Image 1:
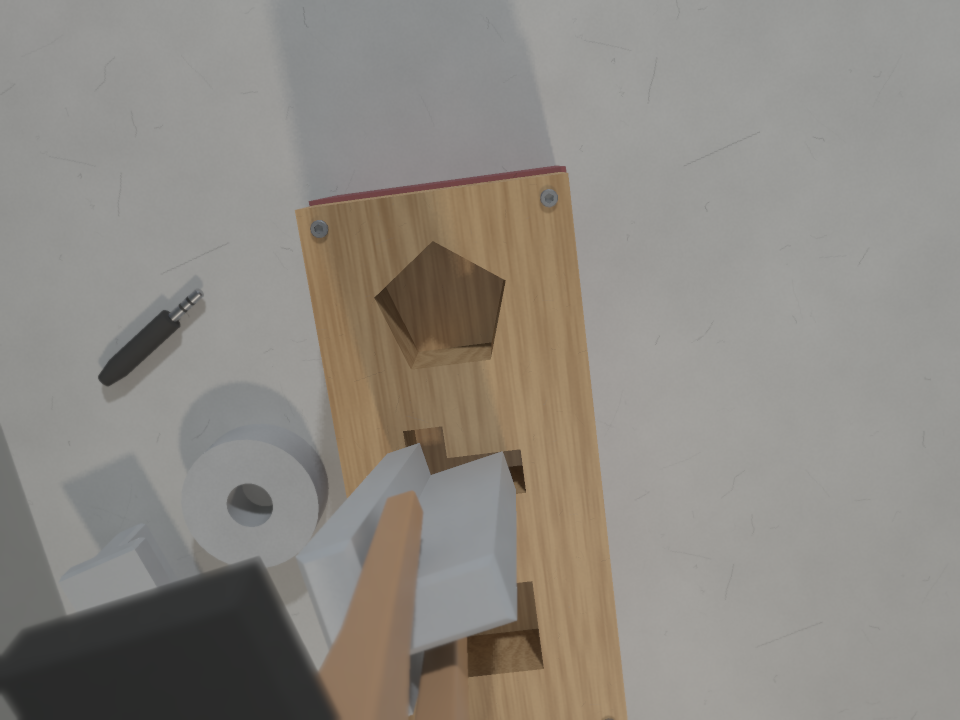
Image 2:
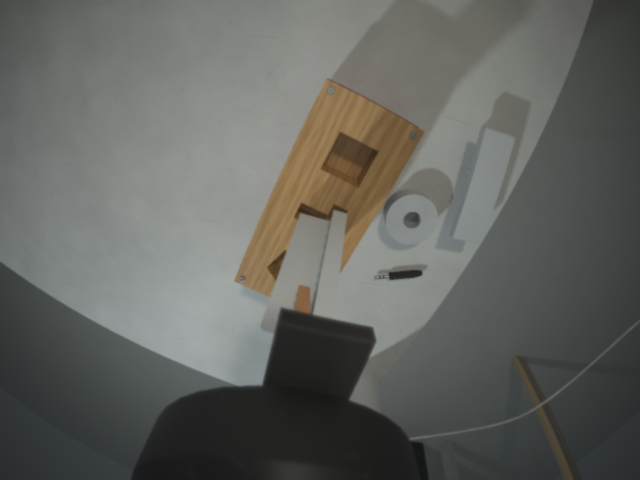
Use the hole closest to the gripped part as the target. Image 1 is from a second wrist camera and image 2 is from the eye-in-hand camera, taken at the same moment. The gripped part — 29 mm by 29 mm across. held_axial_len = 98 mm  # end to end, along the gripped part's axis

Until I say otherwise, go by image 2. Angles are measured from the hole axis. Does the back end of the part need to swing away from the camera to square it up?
No
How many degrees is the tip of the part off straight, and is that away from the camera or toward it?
9°, toward the camera
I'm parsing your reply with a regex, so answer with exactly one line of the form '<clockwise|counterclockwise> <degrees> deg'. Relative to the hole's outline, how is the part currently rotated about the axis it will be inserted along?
counterclockwise 12 deg
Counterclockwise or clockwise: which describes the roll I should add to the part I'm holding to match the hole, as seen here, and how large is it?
Clockwise, 12°.
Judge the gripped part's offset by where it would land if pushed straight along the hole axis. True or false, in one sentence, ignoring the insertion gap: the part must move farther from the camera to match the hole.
False, it must not move farther from the camera.
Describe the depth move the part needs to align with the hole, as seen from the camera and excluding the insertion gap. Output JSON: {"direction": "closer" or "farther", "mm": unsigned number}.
{"direction": "closer", "mm": 0.8}
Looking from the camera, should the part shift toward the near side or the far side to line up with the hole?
Near side
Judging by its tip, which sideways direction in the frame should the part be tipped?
Left
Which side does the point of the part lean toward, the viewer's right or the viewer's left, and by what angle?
The viewer's right, 3°
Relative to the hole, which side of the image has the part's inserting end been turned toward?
Right
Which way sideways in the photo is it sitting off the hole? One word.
right
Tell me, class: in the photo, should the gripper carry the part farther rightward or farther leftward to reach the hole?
It should carry it farther leftward.
